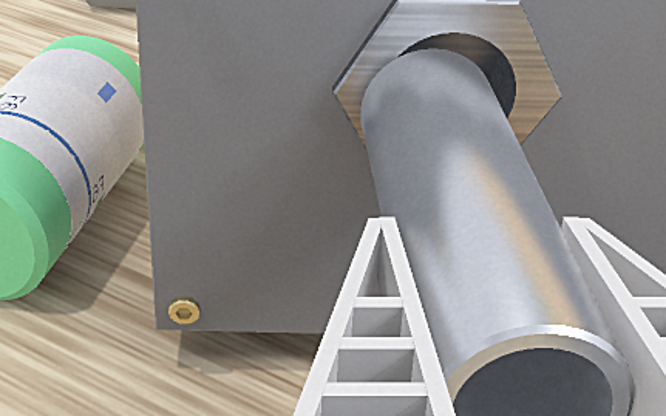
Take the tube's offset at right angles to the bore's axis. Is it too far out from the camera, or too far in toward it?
Too far out from the camera, 1.2 mm.
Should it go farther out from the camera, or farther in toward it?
Farther in toward the camera, 1.2 mm.
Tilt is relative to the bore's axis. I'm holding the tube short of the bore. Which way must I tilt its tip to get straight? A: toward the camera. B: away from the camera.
A
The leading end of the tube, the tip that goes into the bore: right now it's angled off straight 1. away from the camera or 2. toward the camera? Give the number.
1
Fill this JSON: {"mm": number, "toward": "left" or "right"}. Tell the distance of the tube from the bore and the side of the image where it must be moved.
{"mm": 3.6, "toward": "right"}
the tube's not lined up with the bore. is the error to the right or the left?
to the left
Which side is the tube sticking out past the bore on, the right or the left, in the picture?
left
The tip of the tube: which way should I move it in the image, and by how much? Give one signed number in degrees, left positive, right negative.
-3°
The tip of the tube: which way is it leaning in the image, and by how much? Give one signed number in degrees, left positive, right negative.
3°
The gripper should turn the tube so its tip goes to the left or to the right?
So the tip goes to the right.
